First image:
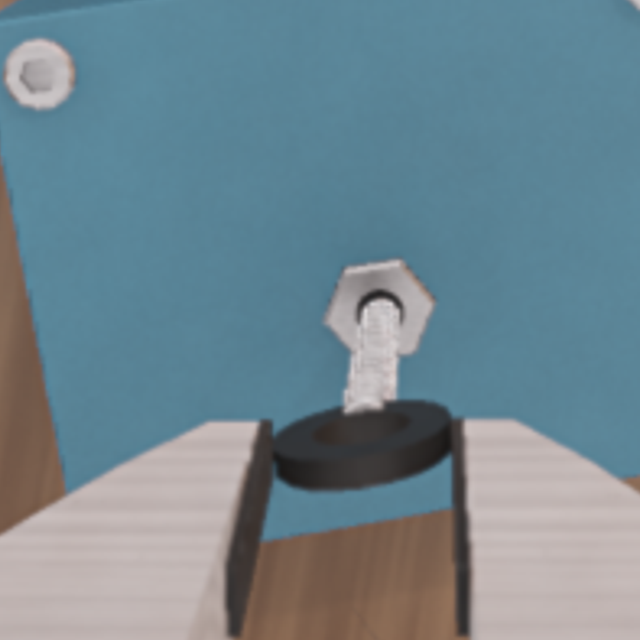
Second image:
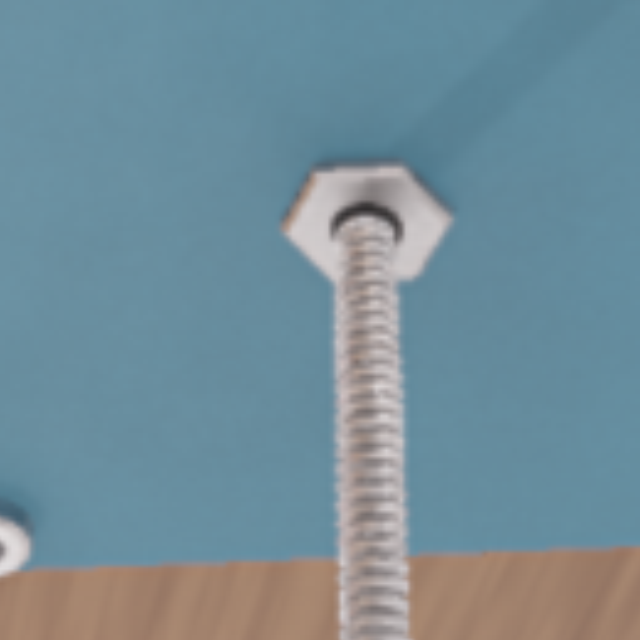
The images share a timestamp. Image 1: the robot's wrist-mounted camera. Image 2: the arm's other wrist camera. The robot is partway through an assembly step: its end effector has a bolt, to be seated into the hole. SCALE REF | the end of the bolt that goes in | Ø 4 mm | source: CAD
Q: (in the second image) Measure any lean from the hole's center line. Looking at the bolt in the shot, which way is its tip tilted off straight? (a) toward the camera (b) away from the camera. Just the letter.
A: a
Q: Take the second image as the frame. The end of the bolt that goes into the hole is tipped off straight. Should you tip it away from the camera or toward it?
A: away
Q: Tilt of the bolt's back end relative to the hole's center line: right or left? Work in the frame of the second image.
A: Right
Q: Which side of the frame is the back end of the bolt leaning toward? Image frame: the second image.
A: Right
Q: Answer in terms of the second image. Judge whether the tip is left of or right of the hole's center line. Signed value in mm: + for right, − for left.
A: 0
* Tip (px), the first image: (381, 318)
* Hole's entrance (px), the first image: (380, 313)
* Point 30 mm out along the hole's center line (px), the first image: (393, 432)
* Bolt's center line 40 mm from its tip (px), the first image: (362, 446)
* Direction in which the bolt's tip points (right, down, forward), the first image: [-0.01, -0.05, 1.00]
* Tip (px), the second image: (365, 234)
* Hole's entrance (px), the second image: (366, 230)
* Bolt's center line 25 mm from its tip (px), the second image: (373, 588)
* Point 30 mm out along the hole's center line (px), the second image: (340, 635)
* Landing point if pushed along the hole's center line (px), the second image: (365, 226)
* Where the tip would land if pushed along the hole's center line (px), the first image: (380, 316)
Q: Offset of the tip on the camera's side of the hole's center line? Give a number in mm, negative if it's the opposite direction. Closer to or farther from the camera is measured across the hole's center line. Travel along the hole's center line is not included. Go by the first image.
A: 0
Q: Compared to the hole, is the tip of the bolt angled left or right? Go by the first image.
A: Right.
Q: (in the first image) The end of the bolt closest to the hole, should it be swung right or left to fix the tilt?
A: It should be swung left.
